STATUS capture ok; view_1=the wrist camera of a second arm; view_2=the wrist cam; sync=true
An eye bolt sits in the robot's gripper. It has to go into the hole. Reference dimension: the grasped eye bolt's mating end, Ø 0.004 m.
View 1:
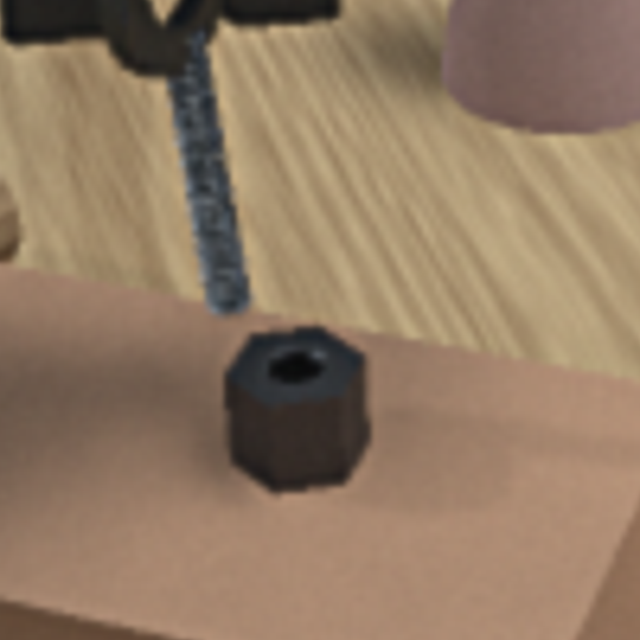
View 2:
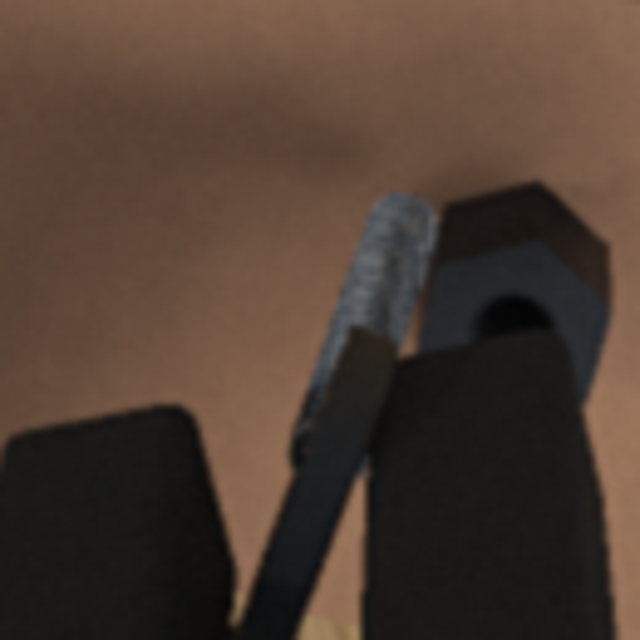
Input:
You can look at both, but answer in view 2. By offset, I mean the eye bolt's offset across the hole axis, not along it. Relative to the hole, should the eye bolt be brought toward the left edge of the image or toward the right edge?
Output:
It should be brought toward the right edge.
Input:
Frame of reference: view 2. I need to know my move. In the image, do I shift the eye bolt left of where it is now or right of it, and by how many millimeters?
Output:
Right of it, 6.8 mm
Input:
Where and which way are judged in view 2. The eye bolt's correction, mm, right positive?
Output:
6.8 mm
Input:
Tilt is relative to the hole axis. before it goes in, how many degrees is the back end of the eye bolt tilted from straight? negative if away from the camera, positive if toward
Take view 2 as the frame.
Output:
-2°
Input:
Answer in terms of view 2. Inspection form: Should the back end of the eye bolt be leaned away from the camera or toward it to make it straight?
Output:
The back end should be leaned 2° toward the camera.
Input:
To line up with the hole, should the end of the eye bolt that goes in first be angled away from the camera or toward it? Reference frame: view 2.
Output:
away
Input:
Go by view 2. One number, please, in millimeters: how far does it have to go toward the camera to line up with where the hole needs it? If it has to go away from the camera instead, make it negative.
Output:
-6.6 mm
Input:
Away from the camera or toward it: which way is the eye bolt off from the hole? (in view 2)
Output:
toward
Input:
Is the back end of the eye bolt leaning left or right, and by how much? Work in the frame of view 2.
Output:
Left, 5°
